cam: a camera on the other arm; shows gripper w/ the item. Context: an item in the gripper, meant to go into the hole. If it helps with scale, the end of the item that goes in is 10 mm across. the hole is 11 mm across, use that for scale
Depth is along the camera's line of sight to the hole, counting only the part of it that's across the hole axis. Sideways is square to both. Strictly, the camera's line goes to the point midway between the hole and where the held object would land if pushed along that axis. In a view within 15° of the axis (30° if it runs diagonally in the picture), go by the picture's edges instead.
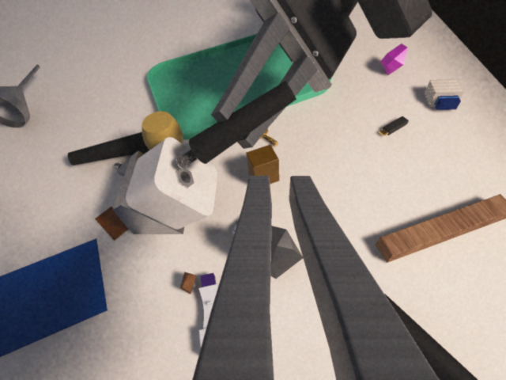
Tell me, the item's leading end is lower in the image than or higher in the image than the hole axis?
Higher
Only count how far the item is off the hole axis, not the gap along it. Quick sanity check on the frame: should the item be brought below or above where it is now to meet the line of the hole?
Below
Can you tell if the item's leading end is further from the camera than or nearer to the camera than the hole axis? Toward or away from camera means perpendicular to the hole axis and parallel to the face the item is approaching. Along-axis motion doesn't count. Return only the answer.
Nearer
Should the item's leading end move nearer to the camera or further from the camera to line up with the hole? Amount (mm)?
5.6 mm further
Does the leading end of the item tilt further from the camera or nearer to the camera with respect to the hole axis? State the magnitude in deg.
16° nearer
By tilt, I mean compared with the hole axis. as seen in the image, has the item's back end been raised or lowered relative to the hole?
it's been raised.
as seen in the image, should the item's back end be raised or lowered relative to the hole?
it should be lowered.
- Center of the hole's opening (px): (185, 177)
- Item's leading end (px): (179, 163)
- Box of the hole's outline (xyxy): [180, 171, 190, 183]
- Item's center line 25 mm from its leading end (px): (203, 148)
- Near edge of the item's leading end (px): (177, 164)
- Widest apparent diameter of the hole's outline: 13 px
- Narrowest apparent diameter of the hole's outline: 9 px
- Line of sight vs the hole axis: 47°
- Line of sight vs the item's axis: 63°
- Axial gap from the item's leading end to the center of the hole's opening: 7.8 mm
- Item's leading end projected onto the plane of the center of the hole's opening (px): (173, 167)
